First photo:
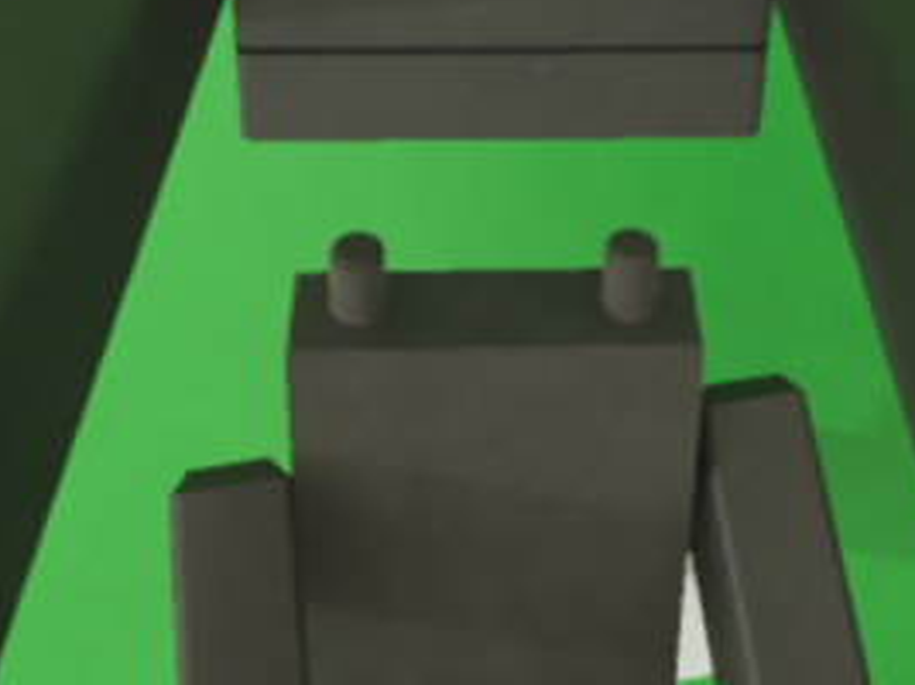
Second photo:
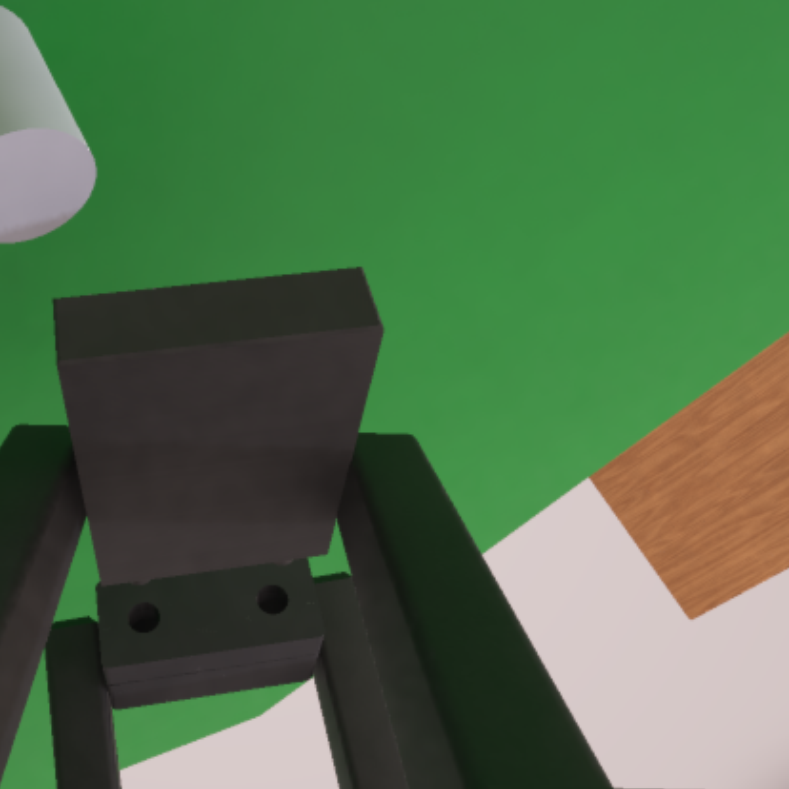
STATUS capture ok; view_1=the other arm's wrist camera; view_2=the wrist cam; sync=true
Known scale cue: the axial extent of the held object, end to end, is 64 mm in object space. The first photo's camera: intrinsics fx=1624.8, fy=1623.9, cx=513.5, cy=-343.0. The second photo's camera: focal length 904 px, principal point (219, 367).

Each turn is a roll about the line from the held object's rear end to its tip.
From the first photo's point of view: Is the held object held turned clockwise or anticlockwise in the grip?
Clockwise
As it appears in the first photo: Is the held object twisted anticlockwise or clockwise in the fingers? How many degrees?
10° clockwise
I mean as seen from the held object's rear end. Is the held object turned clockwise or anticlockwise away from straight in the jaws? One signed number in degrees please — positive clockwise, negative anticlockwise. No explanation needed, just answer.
-10
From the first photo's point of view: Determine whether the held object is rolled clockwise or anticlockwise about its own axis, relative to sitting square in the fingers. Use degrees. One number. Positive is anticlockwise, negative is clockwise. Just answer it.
-10
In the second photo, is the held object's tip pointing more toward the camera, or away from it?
Away
